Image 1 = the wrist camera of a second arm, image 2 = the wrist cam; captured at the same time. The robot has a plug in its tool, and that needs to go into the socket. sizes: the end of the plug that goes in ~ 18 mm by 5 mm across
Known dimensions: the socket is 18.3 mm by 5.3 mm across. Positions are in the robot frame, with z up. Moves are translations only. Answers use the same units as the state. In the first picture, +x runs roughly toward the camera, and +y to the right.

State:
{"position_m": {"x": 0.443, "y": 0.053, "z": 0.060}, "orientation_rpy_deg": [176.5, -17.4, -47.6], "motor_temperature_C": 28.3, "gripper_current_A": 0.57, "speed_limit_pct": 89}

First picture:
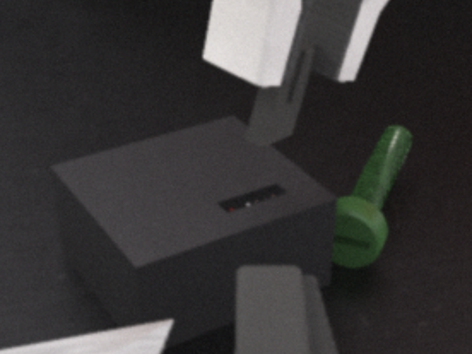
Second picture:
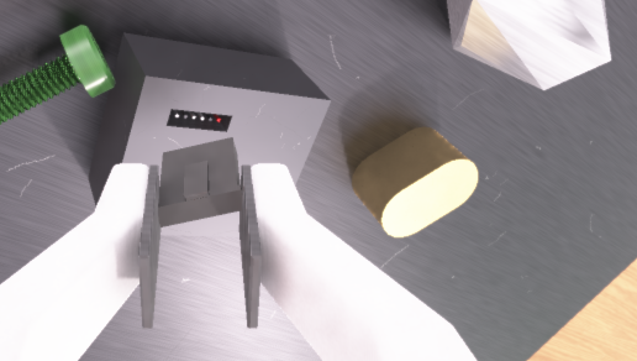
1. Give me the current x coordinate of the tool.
0.443
